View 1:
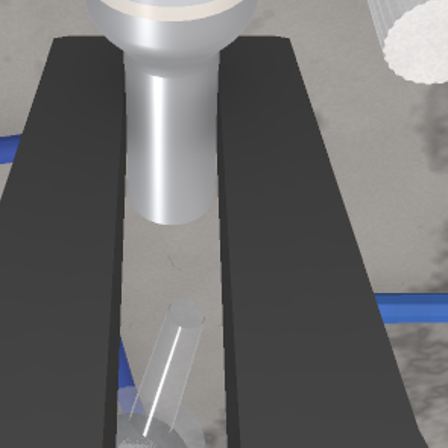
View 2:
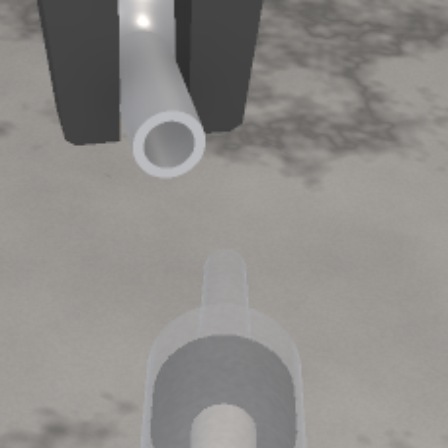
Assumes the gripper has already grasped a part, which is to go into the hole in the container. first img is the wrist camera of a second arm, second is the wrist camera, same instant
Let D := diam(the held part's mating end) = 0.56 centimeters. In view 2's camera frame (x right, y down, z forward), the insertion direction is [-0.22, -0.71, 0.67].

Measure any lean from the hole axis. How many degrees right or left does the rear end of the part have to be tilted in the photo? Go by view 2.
10° right.
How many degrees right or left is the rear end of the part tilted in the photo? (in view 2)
10° left.
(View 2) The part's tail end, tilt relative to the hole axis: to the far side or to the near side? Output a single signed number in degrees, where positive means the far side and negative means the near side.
-11
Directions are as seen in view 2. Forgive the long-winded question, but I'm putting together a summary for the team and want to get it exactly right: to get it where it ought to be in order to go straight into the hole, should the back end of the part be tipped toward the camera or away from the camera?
Away
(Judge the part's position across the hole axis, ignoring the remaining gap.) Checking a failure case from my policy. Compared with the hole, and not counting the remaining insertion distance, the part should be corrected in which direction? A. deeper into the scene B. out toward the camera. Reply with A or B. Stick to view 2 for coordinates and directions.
B
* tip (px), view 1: (186, 314)
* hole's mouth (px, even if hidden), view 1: (171, 191)
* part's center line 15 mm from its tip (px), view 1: (158, 398)
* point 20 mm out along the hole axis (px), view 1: (171, 309)
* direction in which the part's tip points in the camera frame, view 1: [0.22, -0.83, -0.51]
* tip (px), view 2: (225, 267)
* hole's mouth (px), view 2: (169, 144)
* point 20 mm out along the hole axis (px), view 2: (203, 239)
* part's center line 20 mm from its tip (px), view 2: (224, 361)
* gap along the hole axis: 23.2 mm
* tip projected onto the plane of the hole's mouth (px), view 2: (183, 156)
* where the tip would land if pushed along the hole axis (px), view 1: (188, 179)
